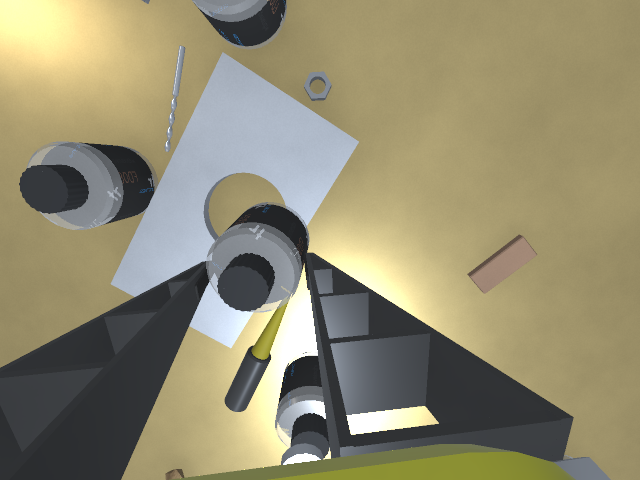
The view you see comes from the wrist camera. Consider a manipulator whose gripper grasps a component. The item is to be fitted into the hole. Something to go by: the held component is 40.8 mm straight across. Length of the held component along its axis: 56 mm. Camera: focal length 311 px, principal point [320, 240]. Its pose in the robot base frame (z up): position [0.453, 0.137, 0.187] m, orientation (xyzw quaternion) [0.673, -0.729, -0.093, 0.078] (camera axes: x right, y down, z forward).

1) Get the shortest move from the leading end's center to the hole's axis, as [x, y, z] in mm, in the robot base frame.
[12.5, 15.0, 0.0]

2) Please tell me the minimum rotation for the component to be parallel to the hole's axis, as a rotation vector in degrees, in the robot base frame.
[4, 8, 0]

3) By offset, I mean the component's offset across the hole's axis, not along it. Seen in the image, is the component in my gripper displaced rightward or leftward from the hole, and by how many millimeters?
Rightward, 15.9 mm

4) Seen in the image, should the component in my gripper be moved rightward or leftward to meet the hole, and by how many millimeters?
Leftward, 15.9 mm

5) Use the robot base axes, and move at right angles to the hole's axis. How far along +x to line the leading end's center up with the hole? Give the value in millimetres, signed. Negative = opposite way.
12.5

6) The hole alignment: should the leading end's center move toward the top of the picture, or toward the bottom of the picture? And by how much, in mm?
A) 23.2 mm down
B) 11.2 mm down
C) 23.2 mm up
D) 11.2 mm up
D

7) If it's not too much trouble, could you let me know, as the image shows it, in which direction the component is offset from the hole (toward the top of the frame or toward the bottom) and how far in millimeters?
Toward the bottom of the frame, 11.2 mm

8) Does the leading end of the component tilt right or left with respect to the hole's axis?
Right

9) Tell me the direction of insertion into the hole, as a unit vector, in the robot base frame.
[0.00, 0.00, -1.00]

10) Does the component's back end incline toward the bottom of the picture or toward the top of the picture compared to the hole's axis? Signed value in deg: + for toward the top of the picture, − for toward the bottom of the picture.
-8

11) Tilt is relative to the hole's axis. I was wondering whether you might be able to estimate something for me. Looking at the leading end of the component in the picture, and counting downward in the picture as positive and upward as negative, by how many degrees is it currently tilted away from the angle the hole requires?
-8°

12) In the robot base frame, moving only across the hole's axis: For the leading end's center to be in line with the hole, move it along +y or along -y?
+y
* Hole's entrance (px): [245, 215]
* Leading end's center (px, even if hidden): [273, 236]
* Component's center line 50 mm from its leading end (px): [247, 281]
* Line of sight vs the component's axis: 25 deg
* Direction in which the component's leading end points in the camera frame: [0.07, -0.37, 0.93]
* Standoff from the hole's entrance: 4.7 mm
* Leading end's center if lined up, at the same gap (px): [243, 216]
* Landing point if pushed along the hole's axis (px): [274, 234]
